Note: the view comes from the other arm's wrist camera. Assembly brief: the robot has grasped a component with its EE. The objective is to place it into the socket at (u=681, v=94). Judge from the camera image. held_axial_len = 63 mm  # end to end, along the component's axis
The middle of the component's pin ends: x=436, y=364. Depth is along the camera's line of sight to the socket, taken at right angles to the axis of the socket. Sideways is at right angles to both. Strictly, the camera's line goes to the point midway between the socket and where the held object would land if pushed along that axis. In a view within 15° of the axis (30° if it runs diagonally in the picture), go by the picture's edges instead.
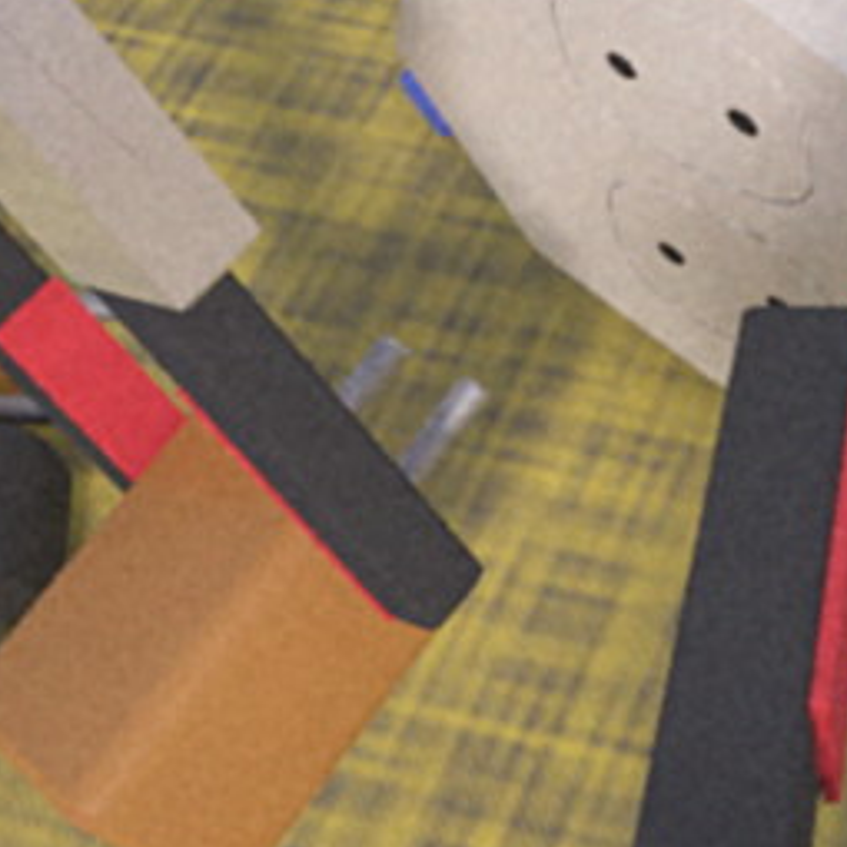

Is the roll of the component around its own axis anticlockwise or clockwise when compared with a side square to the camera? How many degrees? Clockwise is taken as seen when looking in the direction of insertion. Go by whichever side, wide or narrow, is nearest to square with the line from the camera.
Clockwise, 34°

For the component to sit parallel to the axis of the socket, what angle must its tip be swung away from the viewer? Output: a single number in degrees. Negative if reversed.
13
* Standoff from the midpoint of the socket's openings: 4.23 cm
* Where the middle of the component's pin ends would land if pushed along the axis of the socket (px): x=645, y=133

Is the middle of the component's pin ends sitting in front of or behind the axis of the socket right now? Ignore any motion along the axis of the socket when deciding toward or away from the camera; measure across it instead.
Behind

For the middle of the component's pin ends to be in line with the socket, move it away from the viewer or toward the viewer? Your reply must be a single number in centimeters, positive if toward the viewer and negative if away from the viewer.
1.54

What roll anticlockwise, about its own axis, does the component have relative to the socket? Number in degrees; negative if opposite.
24
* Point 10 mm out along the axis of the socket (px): x=633, y=147
